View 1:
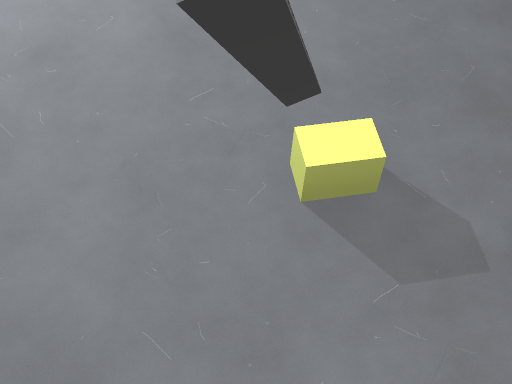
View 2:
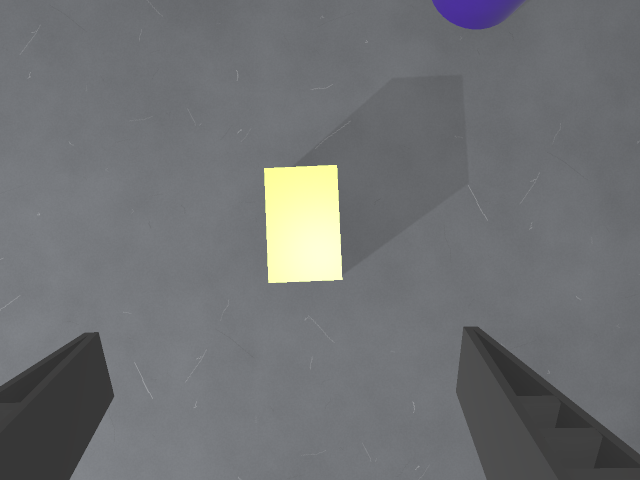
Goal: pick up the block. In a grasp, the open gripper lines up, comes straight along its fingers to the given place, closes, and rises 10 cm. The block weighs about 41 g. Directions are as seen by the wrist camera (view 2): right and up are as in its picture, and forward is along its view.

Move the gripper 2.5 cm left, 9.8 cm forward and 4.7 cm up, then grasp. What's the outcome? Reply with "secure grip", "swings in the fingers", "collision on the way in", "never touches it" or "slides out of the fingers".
collision on the way in

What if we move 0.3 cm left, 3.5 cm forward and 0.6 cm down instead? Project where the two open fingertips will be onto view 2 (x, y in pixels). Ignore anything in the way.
[152, 353] and [411, 349]

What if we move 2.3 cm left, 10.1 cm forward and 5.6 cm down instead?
[164, 427] and [336, 425]
